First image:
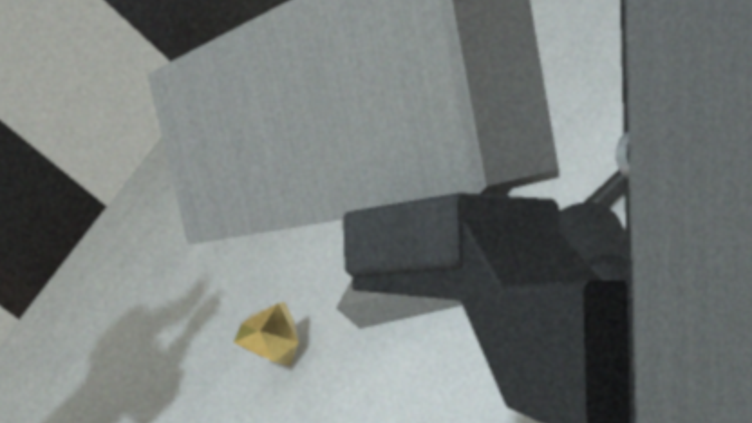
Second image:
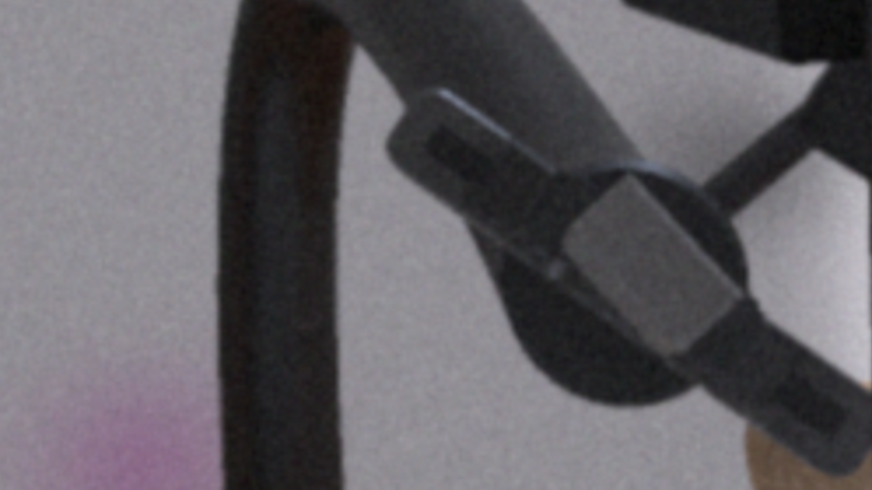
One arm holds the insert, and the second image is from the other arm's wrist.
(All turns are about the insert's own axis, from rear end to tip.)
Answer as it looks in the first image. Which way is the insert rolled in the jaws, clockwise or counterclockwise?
Counterclockwise
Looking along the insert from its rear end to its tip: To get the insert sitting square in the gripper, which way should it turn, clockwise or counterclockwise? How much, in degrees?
Clockwise, 12°
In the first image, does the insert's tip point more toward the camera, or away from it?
Away
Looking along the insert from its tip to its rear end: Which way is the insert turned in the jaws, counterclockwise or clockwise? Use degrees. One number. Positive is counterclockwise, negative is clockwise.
-12
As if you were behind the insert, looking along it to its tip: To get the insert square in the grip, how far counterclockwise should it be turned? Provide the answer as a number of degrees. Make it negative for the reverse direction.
-12
